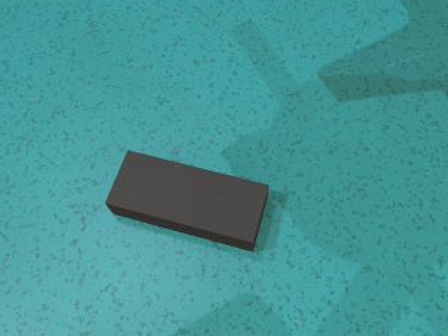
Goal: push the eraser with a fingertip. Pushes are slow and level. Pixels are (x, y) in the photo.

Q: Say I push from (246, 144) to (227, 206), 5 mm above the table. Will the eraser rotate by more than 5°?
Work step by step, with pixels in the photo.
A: In the photo, it goes mostly down.
The center of mass is at (189, 199).
The push's line passes right of the center of mass.
Pushing down, right of the center of mass, turns it clockwise.
Answer: Yes.
